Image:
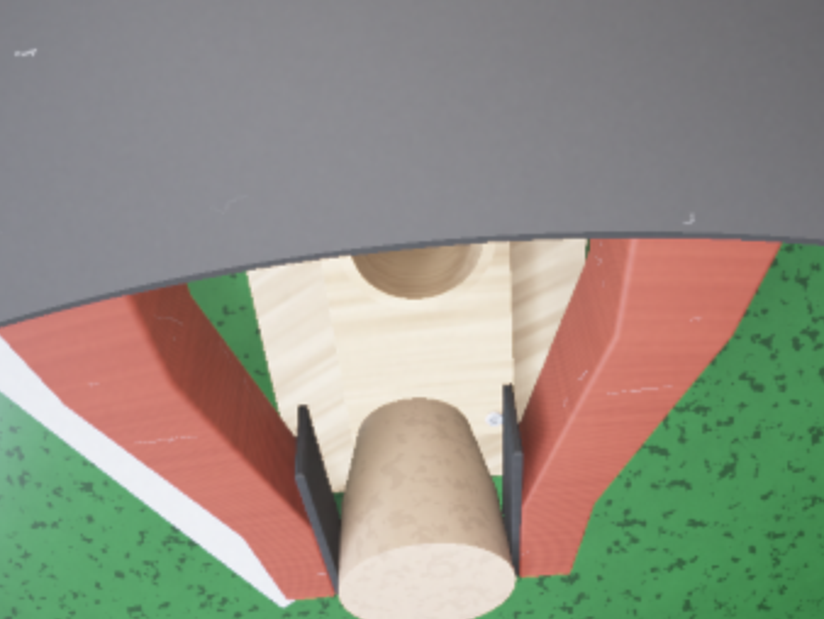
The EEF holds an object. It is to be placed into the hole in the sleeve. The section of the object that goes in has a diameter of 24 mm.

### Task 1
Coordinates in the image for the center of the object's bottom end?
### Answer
(413, 434)

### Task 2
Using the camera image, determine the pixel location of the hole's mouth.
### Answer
(416, 241)

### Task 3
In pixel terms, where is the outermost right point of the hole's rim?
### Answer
(483, 239)

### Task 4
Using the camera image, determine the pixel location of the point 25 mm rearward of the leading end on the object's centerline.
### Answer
(425, 567)

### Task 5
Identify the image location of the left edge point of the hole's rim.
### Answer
(349, 246)

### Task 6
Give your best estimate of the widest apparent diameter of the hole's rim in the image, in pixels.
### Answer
134 px

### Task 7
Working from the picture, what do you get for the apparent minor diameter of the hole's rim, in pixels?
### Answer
118 px

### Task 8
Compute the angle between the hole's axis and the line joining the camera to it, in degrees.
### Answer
21 deg

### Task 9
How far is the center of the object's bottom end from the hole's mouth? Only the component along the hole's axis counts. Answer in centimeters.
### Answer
3.92 cm

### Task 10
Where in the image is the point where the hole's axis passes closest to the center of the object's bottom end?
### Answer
(422, 334)

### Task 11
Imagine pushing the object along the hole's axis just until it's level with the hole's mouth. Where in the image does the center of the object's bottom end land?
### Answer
(409, 326)

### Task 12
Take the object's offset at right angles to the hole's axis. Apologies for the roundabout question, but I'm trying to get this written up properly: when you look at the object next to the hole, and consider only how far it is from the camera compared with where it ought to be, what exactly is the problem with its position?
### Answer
It's too far from the camera

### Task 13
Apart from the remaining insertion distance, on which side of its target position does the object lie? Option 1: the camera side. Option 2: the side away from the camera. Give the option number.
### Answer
2

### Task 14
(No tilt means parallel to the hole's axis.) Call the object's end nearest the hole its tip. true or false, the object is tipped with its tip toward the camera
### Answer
true

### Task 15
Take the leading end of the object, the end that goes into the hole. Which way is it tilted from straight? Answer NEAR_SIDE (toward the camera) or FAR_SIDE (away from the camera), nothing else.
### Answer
NEAR_SIDE
